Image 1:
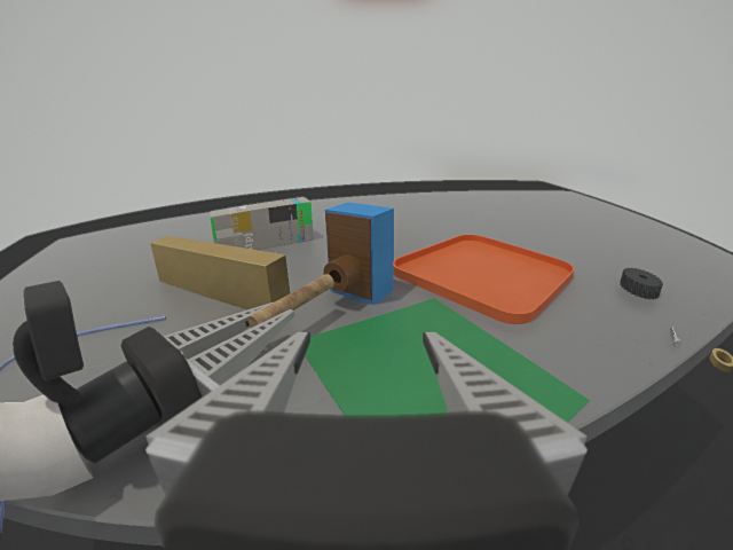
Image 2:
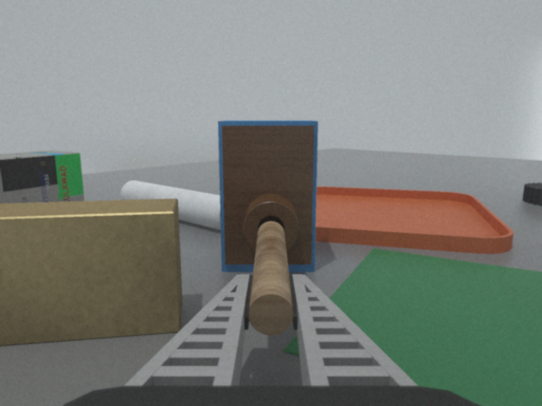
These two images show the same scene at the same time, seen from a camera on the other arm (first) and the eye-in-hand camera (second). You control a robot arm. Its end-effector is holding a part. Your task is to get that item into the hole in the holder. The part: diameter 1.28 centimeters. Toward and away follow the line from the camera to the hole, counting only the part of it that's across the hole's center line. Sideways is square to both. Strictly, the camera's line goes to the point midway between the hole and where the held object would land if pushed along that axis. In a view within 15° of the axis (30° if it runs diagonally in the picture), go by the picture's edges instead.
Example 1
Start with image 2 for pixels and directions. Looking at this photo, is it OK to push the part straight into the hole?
Yes. It's lined up and straight, so push it straight in.
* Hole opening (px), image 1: x=335, y=277
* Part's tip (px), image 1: x=328, y=281
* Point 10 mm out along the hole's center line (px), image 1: x=327, y=281
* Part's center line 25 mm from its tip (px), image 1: x=308, y=292
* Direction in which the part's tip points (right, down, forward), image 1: [0.56, -0.35, 0.75]
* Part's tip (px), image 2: x=271, y=234
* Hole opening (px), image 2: x=271, y=229
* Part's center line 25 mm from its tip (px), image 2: x=271, y=250
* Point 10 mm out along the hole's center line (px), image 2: x=271, y=234
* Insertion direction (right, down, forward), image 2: [0.00, -0.20, 0.98]
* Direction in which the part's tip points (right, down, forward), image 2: [0.00, -0.20, 0.98]
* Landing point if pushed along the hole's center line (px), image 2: x=271, y=229
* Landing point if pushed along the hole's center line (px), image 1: x=335, y=277
